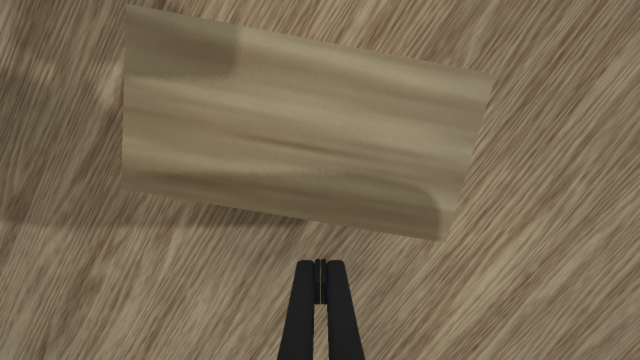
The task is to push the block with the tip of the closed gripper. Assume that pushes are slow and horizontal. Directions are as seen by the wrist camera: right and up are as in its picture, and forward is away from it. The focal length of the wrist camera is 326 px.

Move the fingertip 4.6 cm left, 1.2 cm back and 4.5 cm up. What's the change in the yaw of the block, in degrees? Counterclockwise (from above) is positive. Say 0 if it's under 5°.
-17

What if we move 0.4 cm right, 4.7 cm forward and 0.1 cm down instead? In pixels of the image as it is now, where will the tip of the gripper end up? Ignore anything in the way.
(328, 247)

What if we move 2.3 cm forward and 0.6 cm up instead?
(320, 242)

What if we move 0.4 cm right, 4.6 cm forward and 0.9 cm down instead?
(327, 262)

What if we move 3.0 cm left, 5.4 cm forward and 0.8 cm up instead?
(265, 228)

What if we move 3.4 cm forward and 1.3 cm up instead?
(320, 223)

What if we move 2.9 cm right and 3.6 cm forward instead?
(381, 249)
